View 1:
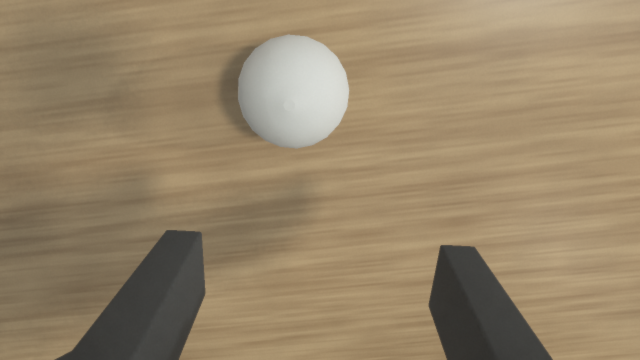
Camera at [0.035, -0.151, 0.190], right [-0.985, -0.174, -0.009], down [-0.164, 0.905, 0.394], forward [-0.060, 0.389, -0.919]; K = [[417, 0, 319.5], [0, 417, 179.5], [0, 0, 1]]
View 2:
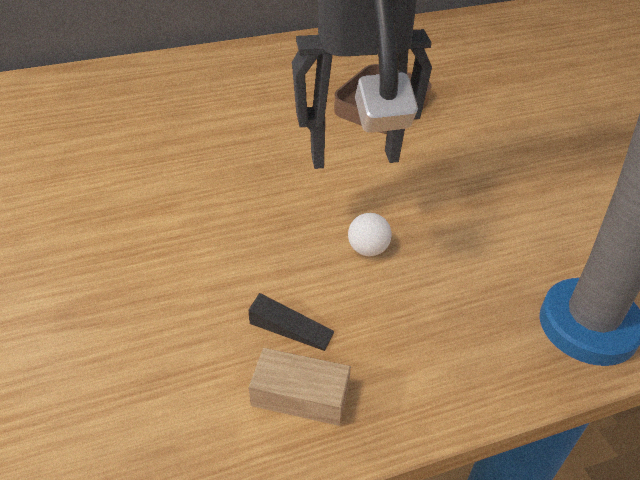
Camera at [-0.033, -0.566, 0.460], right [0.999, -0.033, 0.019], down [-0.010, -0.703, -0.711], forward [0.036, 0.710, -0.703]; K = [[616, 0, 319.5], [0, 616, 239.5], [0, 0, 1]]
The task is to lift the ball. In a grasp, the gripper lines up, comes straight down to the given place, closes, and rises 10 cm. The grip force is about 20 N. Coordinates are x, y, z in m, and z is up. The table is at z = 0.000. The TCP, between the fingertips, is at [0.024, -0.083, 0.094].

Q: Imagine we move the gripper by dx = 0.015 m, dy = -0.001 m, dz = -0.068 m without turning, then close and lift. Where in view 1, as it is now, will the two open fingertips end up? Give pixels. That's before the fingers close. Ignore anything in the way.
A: [210, 165] and [361, 173]

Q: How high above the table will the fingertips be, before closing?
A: 0.026 m

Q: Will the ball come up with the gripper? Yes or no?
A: No

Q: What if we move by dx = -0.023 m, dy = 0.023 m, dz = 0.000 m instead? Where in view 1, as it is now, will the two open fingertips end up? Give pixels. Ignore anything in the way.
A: [274, 338] and [485, 349]

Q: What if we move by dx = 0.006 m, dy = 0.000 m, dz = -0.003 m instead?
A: [184, 255] and [410, 267]
